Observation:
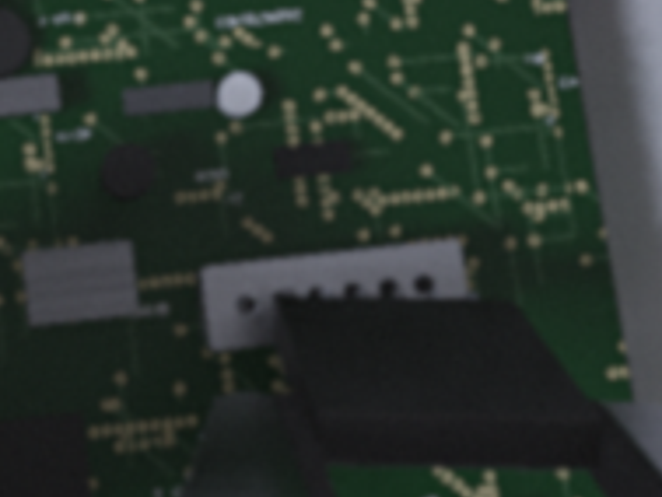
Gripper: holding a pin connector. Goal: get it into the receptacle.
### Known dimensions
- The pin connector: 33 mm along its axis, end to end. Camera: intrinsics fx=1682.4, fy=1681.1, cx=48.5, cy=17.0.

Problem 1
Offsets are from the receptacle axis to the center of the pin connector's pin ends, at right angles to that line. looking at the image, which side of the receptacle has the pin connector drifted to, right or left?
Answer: right
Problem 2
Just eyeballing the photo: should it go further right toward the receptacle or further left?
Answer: It should go further left.
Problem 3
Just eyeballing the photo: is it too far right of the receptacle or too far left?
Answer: It's too far right.
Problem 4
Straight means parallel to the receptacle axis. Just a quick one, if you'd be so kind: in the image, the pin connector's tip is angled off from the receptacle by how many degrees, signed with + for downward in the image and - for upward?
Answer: -21°
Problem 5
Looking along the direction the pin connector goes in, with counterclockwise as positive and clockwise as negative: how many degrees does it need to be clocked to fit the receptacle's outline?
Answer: 7°
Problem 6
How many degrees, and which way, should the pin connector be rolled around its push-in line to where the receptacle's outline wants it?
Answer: 7° counterclockwise.
